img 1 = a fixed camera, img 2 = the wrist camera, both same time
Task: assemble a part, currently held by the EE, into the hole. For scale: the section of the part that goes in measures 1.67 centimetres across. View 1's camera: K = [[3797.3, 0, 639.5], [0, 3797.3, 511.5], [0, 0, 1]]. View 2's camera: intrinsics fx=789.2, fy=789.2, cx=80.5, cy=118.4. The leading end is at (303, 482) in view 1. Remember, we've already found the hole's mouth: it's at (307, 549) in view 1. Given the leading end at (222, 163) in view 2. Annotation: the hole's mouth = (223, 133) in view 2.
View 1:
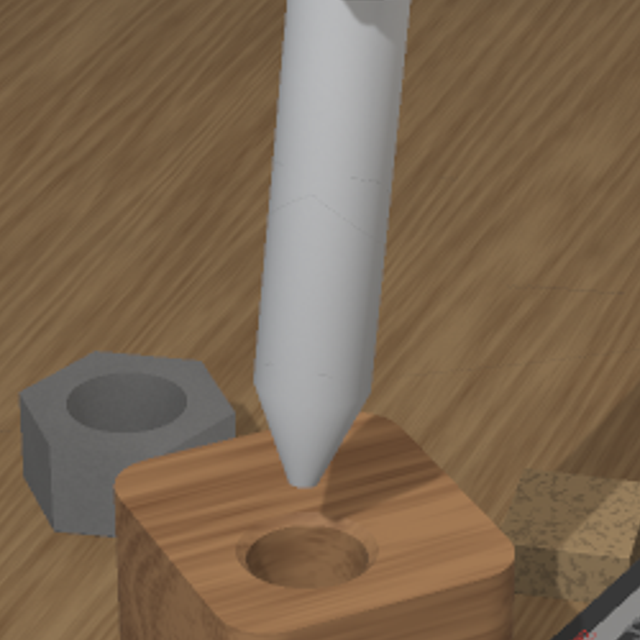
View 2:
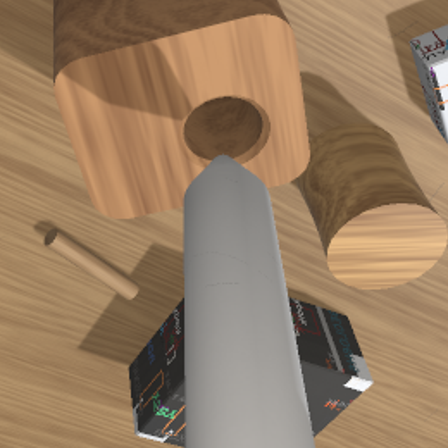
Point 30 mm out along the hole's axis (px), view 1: (305, 369)
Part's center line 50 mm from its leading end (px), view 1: (334, 149)
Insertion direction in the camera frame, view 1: [-0.04, 0.85, 0.53]
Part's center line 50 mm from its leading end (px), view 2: (238, 330)
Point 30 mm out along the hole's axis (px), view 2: (252, 227)
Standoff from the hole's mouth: 10.2 mm
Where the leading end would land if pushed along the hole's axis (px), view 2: (214, 134)
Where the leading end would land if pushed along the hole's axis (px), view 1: (303, 542)
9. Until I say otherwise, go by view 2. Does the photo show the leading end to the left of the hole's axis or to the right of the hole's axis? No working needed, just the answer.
Left
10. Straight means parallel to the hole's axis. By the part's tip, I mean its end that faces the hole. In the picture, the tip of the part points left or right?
right
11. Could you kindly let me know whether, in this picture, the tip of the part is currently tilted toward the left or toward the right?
The tip is tilted toward the right.
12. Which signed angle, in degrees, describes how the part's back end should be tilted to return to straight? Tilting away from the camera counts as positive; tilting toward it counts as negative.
+9°
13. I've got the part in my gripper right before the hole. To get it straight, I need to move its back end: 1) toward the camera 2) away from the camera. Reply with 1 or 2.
2
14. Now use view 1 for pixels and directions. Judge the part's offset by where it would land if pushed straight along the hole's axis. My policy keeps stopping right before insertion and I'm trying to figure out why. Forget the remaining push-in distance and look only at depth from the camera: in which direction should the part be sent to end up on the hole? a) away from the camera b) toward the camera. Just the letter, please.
b
